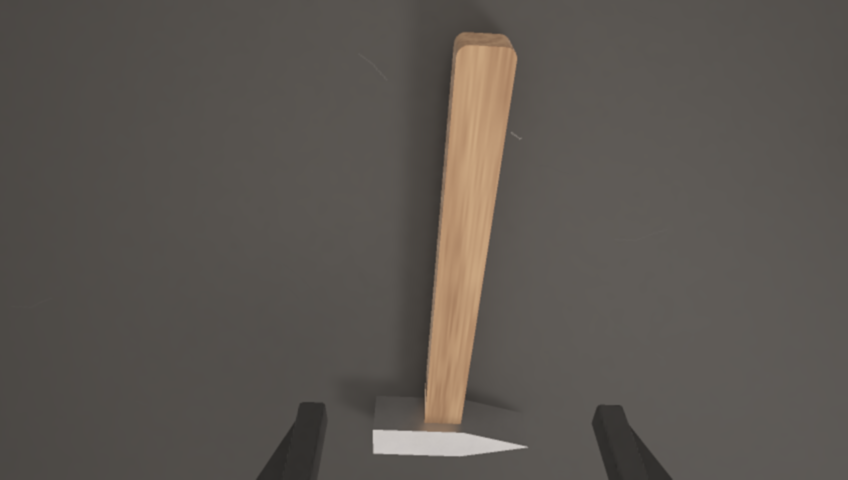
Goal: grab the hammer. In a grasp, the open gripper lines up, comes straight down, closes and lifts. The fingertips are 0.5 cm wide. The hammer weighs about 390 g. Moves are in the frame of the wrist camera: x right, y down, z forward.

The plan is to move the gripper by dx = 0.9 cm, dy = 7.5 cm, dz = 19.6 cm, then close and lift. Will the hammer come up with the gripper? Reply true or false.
false
